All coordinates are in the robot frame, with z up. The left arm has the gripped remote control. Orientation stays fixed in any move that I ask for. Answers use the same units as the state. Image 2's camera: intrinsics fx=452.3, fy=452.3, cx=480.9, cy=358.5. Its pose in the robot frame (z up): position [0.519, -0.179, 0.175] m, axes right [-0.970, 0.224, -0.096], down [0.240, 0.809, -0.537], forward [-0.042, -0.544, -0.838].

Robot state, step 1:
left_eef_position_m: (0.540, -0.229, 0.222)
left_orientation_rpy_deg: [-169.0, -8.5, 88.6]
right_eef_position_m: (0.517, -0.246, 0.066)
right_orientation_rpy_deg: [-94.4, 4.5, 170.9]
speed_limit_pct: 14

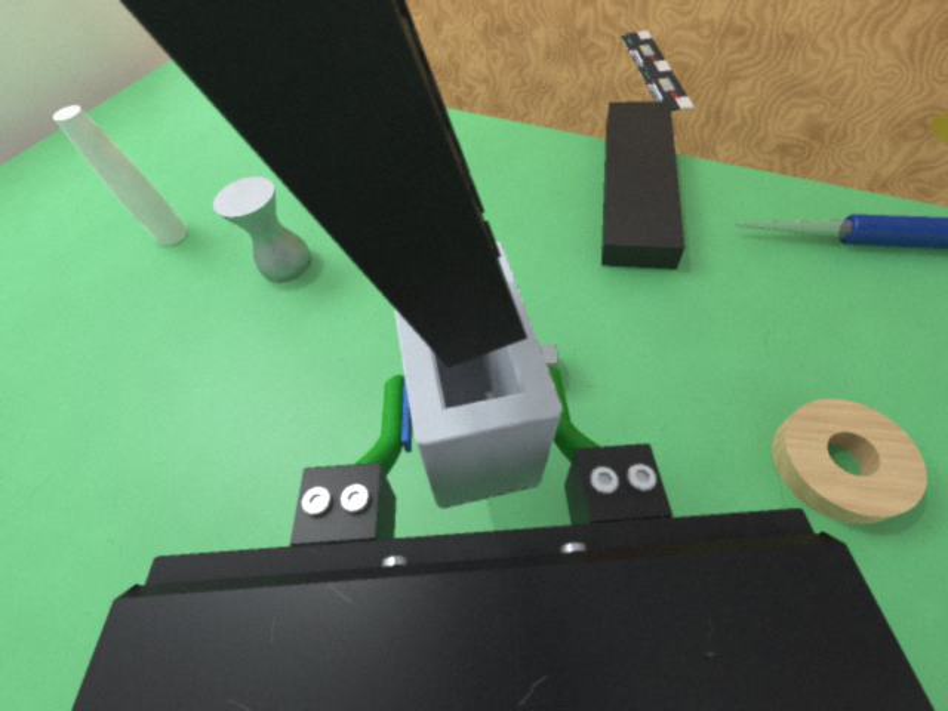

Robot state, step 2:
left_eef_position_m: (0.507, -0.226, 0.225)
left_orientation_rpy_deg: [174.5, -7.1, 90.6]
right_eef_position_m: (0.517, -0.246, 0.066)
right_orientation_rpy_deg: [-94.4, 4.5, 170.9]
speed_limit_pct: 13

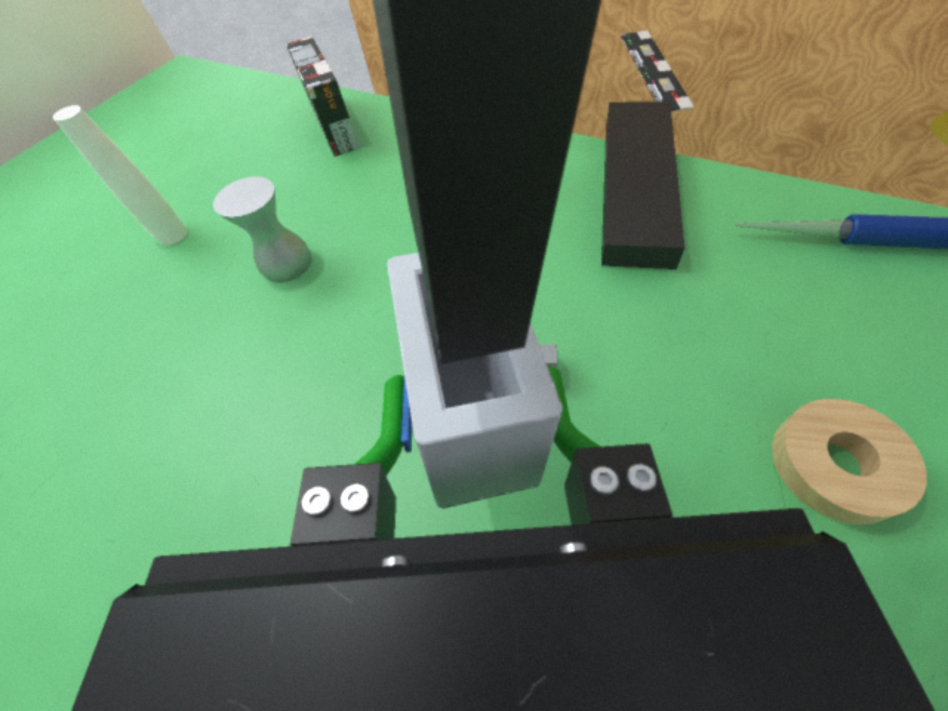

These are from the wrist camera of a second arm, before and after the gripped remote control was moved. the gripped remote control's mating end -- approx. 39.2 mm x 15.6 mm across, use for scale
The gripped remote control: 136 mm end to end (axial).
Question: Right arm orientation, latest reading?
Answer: [-94.4, 4.5, 170.9]
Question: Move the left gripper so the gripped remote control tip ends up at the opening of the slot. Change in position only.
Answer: (0.002, 0.000, -0.018)
